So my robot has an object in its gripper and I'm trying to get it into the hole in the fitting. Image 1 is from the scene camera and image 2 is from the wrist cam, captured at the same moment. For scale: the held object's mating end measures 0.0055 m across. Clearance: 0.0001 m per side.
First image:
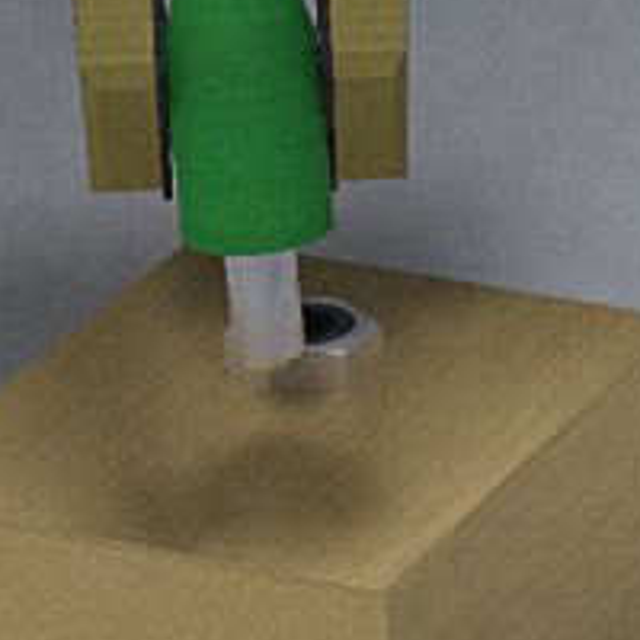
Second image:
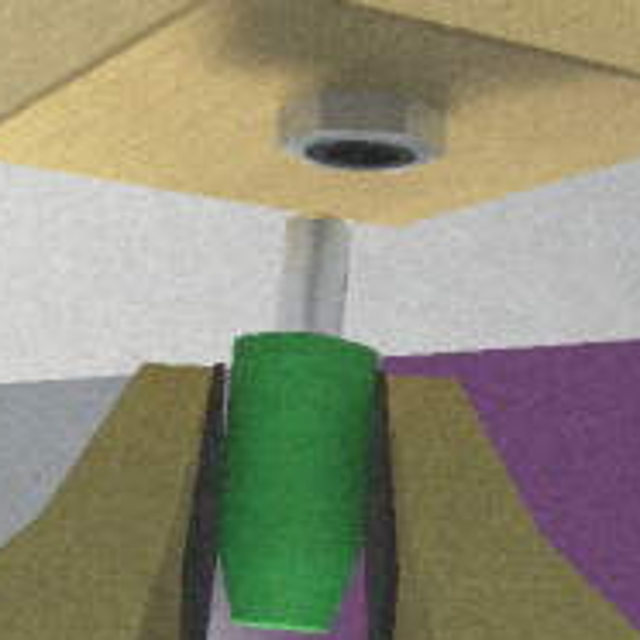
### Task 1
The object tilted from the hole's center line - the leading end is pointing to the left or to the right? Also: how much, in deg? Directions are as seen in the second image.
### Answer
right, 2.7 degrees
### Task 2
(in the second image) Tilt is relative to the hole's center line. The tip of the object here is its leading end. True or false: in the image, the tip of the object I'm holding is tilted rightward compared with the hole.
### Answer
True
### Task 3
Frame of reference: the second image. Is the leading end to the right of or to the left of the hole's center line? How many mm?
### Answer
left, 3 mm
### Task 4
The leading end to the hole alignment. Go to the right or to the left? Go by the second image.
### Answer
right
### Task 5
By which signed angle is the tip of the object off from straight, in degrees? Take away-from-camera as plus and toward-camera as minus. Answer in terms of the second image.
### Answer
+4.2°
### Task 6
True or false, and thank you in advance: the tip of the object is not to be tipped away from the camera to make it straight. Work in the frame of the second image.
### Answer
True
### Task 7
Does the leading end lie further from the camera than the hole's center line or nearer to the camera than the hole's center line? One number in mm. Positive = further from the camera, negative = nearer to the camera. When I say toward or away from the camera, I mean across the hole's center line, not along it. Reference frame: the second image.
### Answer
12
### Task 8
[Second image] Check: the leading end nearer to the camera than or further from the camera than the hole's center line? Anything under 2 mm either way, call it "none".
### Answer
further
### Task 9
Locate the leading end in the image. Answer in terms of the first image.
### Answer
(271, 361)
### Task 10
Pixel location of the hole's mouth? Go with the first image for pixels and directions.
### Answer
(302, 324)
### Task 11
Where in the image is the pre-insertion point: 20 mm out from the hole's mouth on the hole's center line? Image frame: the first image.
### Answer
(292, 93)
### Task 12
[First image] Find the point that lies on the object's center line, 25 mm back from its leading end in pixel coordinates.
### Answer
(241, 59)
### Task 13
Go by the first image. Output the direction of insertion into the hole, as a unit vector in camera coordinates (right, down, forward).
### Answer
[0.04, 0.92, 0.38]
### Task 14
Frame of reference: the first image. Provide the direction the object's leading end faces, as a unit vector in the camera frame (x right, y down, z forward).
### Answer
[0.09, 0.95, 0.31]
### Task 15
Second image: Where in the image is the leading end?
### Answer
(319, 218)
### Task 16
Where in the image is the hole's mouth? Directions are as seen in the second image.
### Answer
(360, 155)
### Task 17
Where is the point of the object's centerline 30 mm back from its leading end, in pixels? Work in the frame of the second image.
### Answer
(284, 579)
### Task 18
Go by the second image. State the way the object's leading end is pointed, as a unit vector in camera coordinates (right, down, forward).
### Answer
[0.09, -0.99, 0.08]
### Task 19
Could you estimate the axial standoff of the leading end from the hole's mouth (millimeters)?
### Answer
2 mm
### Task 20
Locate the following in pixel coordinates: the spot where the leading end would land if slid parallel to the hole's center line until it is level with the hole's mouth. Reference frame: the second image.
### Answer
(321, 189)
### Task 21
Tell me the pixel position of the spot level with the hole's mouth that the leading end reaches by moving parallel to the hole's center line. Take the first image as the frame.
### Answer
(272, 389)
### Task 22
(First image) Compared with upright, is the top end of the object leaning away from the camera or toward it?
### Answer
away
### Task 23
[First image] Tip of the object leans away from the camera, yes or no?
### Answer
No
